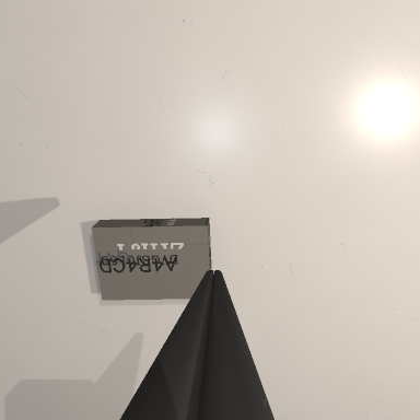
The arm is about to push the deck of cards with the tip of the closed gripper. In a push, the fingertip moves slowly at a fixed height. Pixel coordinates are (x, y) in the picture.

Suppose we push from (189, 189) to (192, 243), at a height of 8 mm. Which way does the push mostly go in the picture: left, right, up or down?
down

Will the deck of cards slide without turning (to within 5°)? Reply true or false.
false
